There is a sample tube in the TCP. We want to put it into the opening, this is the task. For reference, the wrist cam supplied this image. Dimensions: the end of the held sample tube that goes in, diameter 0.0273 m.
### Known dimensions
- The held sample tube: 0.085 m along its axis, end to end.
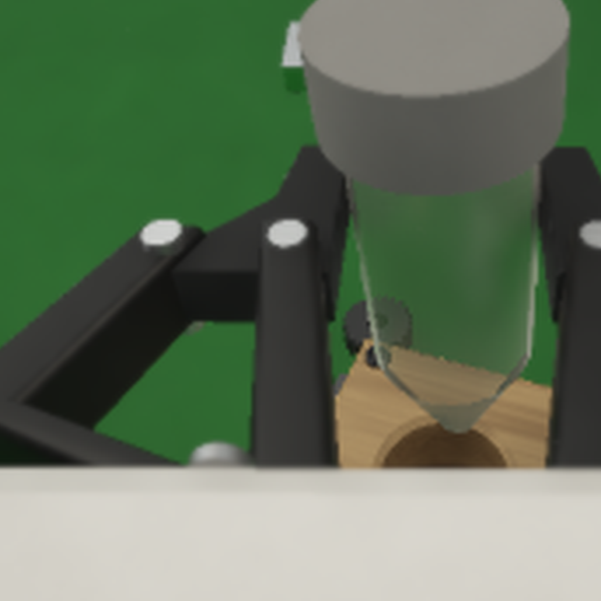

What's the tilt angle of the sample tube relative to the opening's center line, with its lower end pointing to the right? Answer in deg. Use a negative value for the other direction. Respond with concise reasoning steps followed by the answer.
Lower end at (458, 417)
50 mm back along its center line: (446, 228)
If it were straight, that would be at (463, 229)
The difference has a component of 17.4 px to the left
At about 6.66 px/mm, that's 17.4 / 6.66 = 2.6 mm
Its top leans asin(2.6 / 50) = 3° that way, so its lower end points to the right
So: 3

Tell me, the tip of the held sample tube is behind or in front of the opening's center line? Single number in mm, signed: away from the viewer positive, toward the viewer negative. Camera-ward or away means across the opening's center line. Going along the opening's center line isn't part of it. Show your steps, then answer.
Lower end at (458, 417), opening at (444, 476)
Gap along the axis ≈ 22.6 mm
Pushed straight in, it lands at (456, 477)
Its miss has a component of 0.6 px toward the viewer
Scale that way ≈ 4.41 px/mm
Offset = 0.6 / 4.41 = 0.1 mm
So: -0.1
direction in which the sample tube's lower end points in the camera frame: [0.05, 0.76, 0.65]
